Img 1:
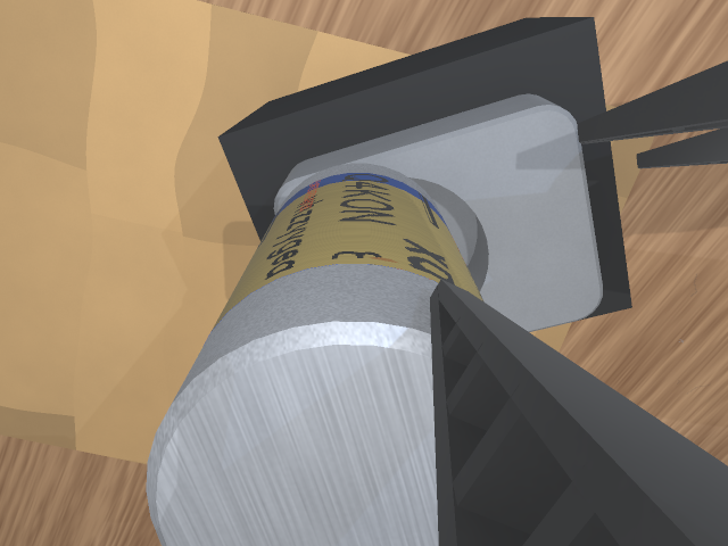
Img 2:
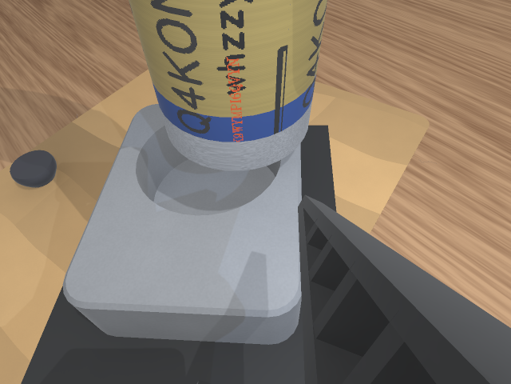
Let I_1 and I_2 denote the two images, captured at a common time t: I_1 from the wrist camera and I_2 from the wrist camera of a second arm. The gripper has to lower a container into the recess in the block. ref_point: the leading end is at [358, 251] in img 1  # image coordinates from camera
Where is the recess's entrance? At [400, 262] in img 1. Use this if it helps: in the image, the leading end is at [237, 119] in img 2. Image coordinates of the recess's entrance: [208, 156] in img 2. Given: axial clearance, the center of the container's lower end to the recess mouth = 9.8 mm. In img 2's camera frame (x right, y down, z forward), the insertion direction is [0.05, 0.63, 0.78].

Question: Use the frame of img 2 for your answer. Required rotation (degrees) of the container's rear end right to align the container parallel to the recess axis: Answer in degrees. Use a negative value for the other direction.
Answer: -2

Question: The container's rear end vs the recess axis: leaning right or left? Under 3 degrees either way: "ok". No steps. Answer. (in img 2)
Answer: ok

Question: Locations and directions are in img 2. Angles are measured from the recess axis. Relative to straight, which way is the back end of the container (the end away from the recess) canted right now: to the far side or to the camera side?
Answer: Camera side

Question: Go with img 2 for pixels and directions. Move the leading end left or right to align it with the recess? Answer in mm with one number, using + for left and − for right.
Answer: 13.5

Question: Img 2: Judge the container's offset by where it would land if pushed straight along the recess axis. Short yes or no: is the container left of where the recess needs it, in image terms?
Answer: No

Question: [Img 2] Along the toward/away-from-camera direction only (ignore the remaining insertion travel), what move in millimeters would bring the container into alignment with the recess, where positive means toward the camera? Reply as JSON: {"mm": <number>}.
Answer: {"mm": 7.7}

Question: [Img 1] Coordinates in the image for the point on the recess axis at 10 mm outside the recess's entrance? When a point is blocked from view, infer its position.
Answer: [401, 275]

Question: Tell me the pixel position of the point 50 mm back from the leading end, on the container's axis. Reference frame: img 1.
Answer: [357, 322]

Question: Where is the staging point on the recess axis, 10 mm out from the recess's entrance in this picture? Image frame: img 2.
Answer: [204, 137]

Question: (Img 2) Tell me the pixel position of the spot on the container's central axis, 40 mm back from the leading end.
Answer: [231, 20]

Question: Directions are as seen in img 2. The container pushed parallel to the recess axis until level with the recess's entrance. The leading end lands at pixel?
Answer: [239, 138]

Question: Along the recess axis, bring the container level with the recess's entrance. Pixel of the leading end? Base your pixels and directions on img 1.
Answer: [360, 239]

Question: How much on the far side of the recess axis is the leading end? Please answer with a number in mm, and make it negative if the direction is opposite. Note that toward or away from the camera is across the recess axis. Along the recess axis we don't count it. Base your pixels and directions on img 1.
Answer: -7.7

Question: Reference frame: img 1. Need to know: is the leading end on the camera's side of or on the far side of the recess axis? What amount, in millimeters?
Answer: camera's side, 7.7 mm

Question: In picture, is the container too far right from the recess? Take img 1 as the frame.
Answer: No
